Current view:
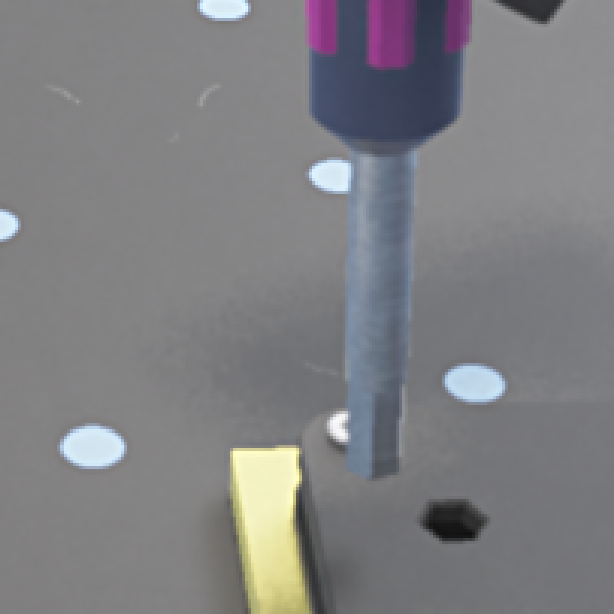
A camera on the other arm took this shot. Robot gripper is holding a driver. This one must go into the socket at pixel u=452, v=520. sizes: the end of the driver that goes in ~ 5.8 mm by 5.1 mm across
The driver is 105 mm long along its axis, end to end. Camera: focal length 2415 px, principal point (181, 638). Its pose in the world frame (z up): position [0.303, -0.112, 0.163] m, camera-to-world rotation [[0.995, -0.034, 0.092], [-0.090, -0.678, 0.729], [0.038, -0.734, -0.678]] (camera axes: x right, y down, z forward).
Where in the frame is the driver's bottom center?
(373, 465)

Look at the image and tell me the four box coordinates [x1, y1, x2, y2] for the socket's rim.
[421, 502, 483, 539]

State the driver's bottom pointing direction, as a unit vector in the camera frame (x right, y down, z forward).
[0.03, 0.78, 0.63]

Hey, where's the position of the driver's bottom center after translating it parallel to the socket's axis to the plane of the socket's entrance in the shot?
(367, 521)

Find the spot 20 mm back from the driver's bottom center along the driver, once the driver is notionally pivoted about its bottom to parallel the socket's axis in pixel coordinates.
(394, 289)

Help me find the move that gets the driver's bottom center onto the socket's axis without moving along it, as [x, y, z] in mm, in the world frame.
[8.3, -0.3, 0.0]

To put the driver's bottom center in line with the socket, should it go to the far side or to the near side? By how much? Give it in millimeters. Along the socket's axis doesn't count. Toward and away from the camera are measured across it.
1.7 mm to the far side

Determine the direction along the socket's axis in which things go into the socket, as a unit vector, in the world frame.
[0.00, 0.00, -1.00]

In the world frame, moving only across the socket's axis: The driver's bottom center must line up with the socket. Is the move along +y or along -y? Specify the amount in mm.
0.3 mm -y

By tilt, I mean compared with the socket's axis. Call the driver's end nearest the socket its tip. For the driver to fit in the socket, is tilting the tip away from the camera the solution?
Yes

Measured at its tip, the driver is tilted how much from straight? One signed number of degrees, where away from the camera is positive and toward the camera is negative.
-3.1°

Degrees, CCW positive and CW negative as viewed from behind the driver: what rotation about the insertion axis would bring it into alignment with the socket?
-16.4°

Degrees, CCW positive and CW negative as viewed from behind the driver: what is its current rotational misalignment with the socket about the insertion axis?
16.4°
